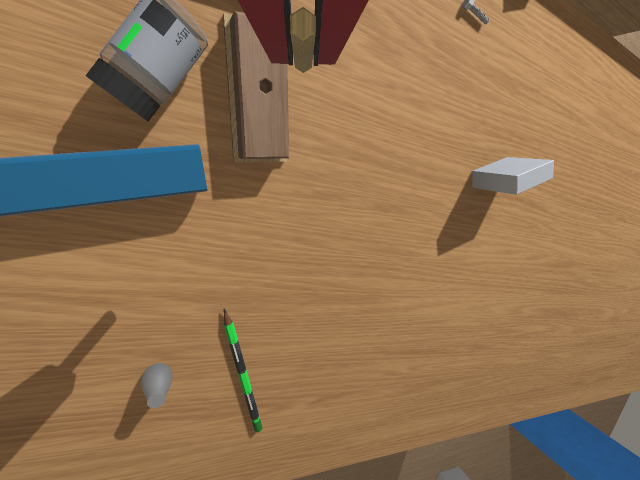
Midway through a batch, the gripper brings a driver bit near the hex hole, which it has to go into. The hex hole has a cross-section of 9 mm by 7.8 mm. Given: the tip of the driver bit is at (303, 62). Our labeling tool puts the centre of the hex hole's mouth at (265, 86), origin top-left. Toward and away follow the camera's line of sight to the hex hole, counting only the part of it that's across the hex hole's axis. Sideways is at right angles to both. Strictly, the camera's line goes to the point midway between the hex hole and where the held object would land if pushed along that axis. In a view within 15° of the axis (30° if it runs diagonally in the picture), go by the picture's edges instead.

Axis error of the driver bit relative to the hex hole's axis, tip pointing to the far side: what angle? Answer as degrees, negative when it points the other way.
+19

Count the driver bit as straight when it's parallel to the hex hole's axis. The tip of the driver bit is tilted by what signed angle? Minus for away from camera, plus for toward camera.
-19°

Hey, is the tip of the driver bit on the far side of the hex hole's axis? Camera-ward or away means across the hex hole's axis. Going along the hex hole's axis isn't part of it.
no

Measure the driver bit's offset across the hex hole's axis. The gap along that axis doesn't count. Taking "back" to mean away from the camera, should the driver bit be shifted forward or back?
back

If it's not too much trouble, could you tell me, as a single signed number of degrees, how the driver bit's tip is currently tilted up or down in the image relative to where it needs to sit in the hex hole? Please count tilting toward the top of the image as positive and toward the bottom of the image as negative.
-10°

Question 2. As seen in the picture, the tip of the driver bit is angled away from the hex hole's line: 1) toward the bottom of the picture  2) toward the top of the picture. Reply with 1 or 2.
1
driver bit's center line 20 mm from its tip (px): (303, 50)
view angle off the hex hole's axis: 17°
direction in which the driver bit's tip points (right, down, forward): [-0.05, -0.30, 0.95]
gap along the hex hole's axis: 80.5 mm
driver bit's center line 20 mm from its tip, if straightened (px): (323, 51)
